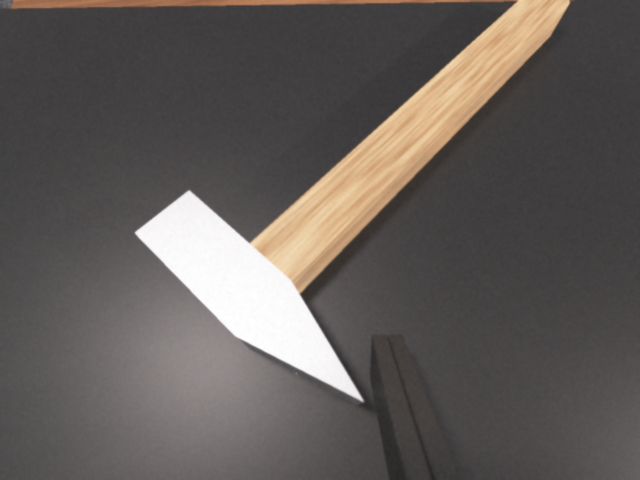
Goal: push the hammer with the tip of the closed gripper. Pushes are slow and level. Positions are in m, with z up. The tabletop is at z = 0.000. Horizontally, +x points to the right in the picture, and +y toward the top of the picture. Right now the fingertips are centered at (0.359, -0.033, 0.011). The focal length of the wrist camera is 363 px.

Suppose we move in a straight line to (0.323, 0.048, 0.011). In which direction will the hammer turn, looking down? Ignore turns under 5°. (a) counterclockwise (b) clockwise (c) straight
a

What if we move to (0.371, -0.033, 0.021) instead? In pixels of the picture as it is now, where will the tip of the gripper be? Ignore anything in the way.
(435, 349)

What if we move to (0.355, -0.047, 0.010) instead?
(371, 412)

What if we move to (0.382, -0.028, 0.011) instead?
(466, 337)

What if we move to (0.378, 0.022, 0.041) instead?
(455, 125)
